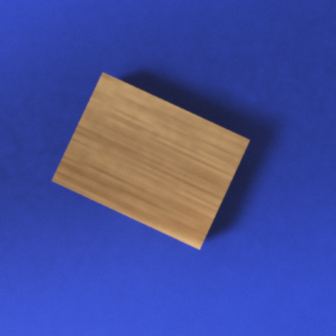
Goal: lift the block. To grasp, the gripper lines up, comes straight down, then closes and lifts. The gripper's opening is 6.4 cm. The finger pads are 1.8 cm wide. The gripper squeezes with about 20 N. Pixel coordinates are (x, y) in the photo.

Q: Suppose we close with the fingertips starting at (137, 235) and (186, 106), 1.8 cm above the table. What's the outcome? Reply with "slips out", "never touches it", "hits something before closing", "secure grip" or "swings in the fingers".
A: secure grip
